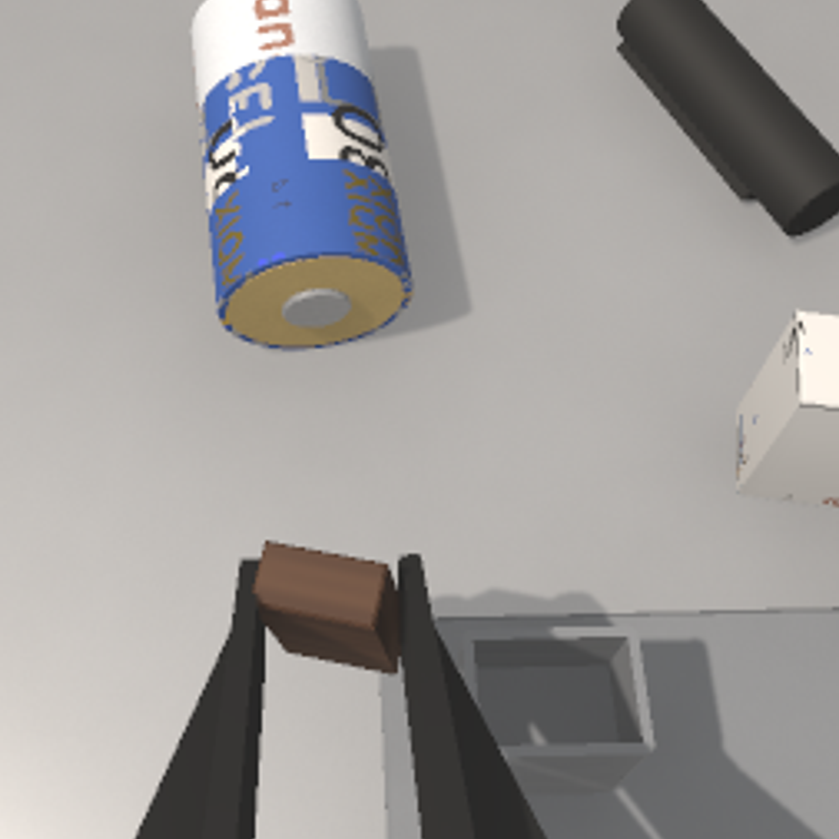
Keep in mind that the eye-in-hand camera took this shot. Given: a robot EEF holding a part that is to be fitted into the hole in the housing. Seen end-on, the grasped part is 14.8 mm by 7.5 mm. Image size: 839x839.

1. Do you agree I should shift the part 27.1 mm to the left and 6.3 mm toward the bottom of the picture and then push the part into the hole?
No. That move goes the wrong way. Tilt the part's top 8° to the right and 2° toward the top of the picture, pivoting on its tip. Roll it 15° anticlockwise, as seen from its top. Shift the part 27.1 mm to the right and 6.3 mm toward the bottom of the picture. Then push it straight in.
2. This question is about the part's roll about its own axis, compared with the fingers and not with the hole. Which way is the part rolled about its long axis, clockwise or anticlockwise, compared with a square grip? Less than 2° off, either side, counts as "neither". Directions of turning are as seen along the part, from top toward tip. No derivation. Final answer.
Clockwise
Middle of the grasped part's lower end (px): (347, 635)
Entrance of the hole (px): (556, 690)
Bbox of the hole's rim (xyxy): [473, 636, 643, 746]
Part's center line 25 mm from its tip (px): (319, 585)
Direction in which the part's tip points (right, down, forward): [0.15, 0.49, 0.86]
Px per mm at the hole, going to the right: 7.7
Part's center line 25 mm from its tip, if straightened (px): (348, 576)
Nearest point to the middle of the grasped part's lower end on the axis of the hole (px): (559, 684)
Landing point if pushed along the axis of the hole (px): (347, 642)
